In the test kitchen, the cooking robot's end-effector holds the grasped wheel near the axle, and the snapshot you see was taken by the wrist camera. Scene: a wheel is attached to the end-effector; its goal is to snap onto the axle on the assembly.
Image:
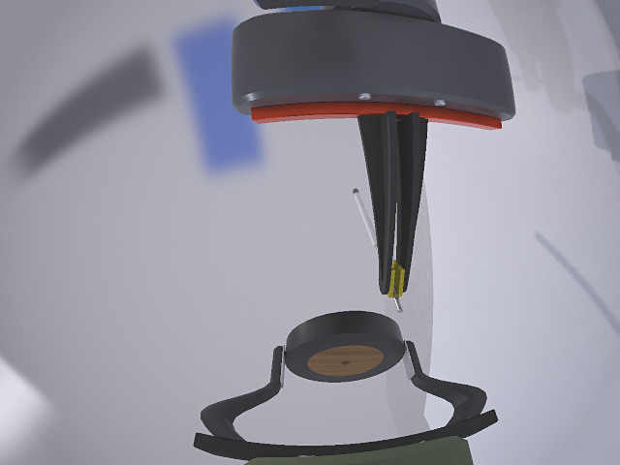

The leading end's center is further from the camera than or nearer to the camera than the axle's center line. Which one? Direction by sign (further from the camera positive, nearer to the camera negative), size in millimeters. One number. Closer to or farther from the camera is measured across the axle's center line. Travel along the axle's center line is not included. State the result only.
1.7

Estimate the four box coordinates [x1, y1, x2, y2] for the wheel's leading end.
[286, 309, 399, 365]

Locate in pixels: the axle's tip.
(400, 311)

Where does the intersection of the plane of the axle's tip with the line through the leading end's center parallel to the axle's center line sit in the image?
(342, 327)

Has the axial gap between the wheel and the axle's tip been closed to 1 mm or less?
No

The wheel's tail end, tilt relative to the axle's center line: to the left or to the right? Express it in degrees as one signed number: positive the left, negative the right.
1

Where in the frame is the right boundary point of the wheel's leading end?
(400, 330)

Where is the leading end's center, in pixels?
(343, 342)

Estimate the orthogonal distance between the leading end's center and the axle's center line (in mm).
30.0 mm
